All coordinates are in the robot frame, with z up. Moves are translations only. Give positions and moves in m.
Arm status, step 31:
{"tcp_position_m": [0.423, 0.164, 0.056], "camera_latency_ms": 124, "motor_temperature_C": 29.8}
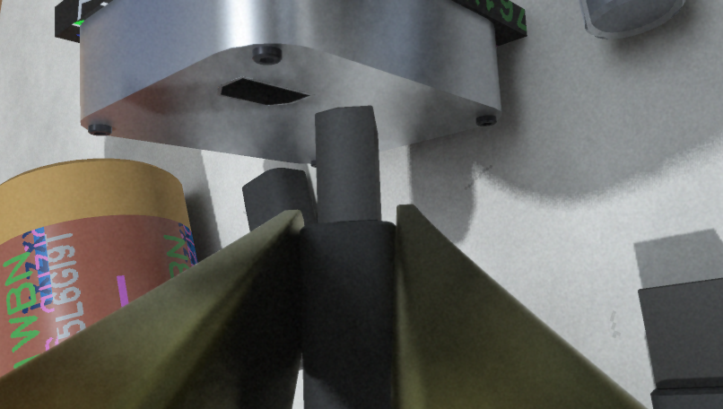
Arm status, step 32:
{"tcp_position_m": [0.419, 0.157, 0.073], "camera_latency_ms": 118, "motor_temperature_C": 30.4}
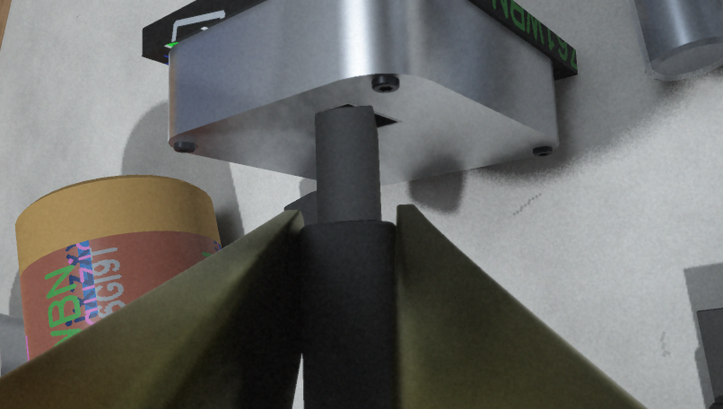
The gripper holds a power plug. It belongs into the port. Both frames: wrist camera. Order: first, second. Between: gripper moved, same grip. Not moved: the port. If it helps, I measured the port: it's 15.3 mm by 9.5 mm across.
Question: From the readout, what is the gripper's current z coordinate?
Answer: 0.073 m
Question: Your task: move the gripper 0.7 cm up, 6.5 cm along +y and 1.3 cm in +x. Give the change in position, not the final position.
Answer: [0.013, 0.065, 0.007]
